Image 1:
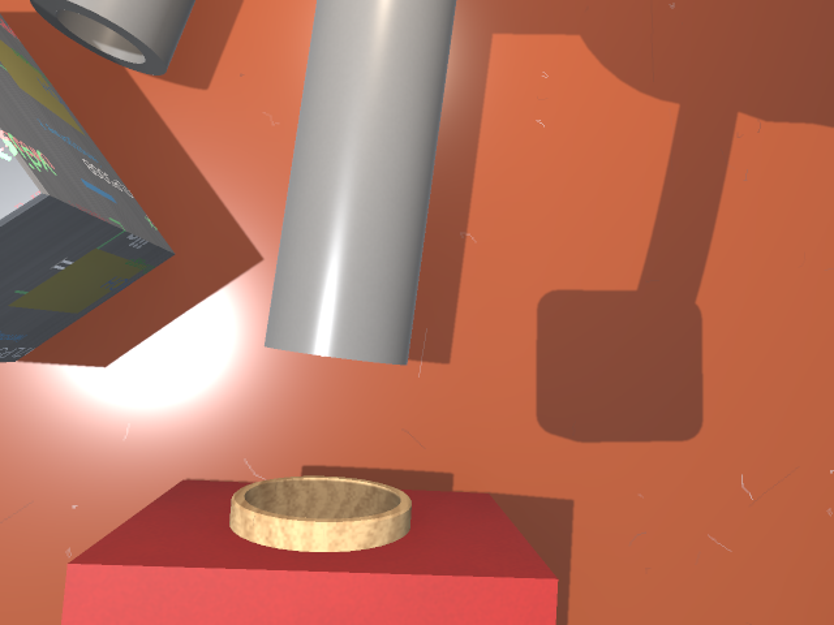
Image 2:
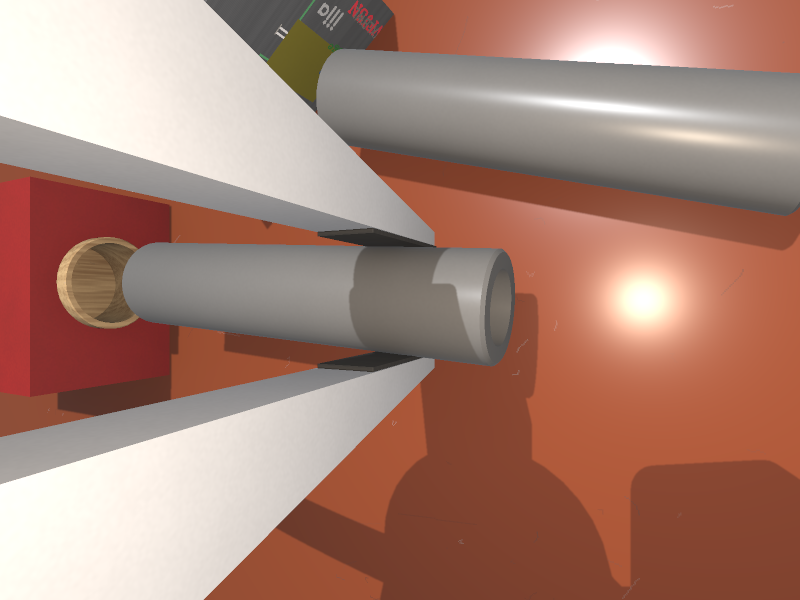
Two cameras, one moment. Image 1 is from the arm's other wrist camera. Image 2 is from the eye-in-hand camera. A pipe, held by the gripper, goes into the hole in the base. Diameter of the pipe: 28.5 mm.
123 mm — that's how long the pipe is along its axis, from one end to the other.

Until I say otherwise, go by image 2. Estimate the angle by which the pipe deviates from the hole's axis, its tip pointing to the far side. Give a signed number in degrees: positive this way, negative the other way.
0

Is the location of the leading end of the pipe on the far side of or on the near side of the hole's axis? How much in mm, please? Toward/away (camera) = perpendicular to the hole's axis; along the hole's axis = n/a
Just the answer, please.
near side, 0.8 mm
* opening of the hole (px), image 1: (324, 495)
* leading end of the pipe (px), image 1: (337, 355)
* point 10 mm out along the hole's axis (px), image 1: (328, 445)
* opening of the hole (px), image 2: (113, 283)
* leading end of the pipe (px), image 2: (160, 282)
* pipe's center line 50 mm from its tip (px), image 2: (268, 290)
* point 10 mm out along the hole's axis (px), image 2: (130, 282)
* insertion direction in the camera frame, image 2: [-0.89, 0.00, 0.45]
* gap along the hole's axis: 27.9 mm
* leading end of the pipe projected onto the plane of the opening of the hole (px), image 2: (111, 283)
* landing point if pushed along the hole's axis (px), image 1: (326, 496)
